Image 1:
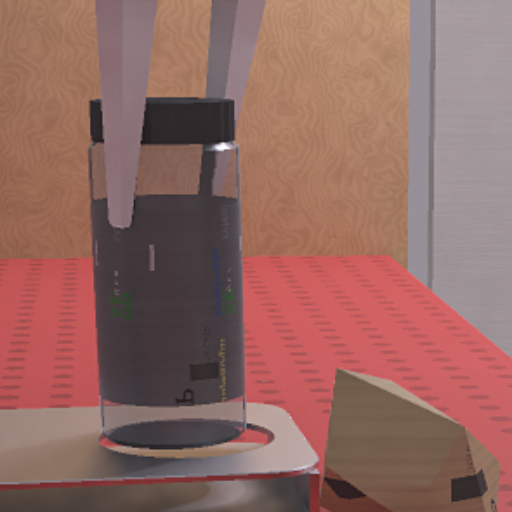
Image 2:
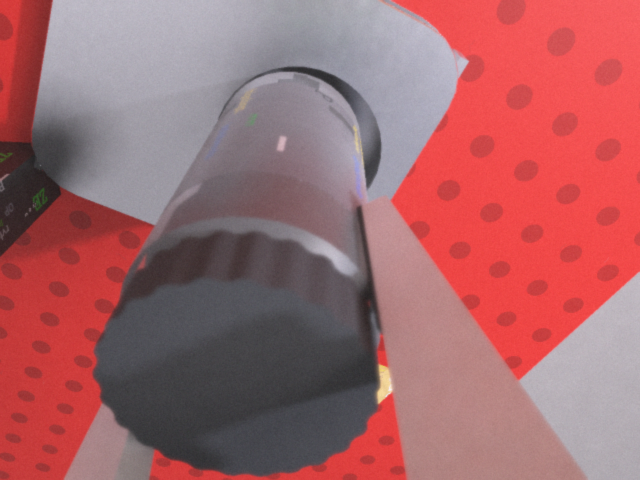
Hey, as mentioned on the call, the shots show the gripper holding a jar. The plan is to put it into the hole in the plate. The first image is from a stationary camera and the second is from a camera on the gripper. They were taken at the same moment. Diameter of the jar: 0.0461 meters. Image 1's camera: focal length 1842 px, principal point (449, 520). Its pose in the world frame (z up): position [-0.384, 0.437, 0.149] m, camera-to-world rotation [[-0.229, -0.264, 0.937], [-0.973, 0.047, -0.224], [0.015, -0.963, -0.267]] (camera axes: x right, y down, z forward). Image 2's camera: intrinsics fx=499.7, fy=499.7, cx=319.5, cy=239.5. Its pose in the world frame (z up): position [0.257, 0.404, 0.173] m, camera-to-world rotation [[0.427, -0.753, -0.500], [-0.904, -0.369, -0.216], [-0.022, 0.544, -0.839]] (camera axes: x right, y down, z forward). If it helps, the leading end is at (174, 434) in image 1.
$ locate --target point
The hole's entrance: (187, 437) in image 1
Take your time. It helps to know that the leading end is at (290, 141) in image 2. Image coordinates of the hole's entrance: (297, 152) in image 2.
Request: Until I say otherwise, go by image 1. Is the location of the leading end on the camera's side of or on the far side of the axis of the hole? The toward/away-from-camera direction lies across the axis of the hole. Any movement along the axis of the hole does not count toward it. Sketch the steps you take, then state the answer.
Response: Image 1: leading end at (174, 434), hole at (187, 437)
Image 2: leading end at (290, 141), hole at (297, 152)
Let g be the gap along the axis, d the offset away from image 1's camera, and s the offset to the right in image 1
s ≈ -3.9 mm
In image 1 it looks 0.9 mm out along the axis: 0.97 g + 0.22 d = 0.9
In image 2 it looks -2.9 mm out along the axis: 0.4 g - 0.86 d + 0.33 s = -2.9
Solving: g = 0.5 mm, d = 2.1 mm
So: Far side
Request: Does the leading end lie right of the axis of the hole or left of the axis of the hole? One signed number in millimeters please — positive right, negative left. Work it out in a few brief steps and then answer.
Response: Leading end at (174, 434), hole at (187, 437)
Gap along the axis ≈ 0.4 mm
Pushed straight in, it lands at (174, 436)
Its miss has a component of 12.4 px left
Scale that way ≈ 3.17 px/mm
Offset = 12.4 / 3.17 = 3.9 mm
So: -3.9
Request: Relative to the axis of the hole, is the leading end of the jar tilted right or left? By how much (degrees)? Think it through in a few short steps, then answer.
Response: Leading end at (174, 434)
50 mm back along its center line: (168, 278)
If it were straight, that would be at (170, 278)
The difference has a component of 1.8 px left
At about 3.24 px/mm, that's 1.8 / 3.24 = 0.6 mm
Its tail end leans asin(0.6 / 50) = 1° that way, so its leading end points right
So: 1° right
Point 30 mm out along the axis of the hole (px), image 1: (184, 344)
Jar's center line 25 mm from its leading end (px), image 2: (283, 173)
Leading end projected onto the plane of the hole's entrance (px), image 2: (290, 141)
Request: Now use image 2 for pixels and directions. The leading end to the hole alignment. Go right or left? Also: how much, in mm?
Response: 3.0 mm right
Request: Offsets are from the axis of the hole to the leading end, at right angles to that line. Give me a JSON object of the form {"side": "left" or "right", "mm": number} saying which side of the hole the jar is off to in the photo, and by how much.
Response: {"side": "left", "mm": 3.0}
